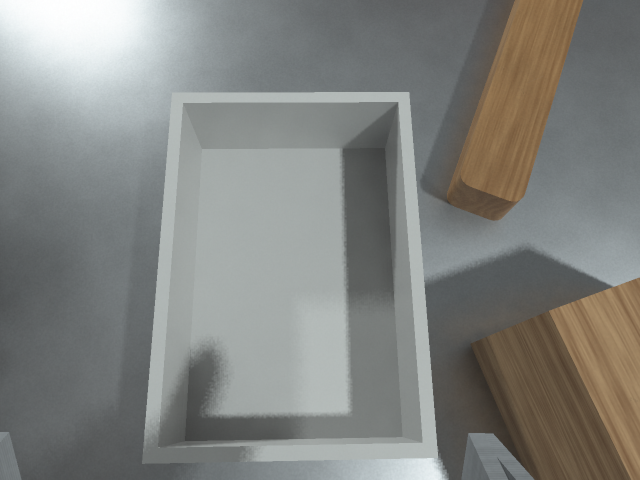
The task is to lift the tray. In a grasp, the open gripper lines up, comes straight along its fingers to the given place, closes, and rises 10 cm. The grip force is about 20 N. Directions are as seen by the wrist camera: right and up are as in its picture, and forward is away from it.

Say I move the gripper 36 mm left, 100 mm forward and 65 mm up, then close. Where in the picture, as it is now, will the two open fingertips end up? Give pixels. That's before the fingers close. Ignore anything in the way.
(80, 144) and (278, 146)

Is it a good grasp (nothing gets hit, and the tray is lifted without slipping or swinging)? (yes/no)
yes
